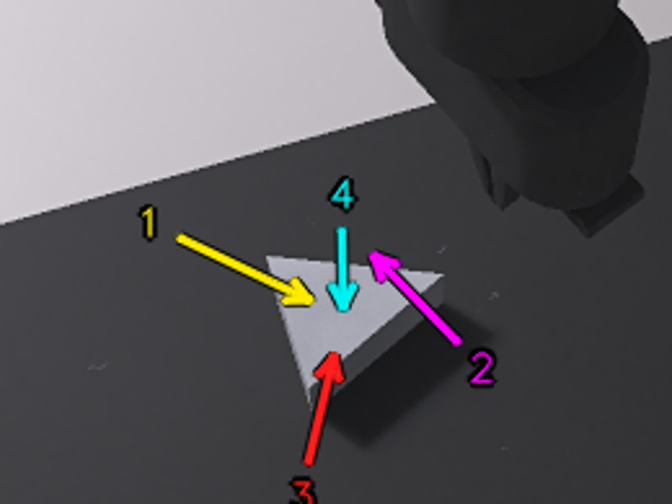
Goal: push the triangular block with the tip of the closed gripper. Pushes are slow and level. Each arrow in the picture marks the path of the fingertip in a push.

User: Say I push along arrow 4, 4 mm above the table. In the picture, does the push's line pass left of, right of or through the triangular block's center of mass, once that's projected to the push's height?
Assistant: Through it

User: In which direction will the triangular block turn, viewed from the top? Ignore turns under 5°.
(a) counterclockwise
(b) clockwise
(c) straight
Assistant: c
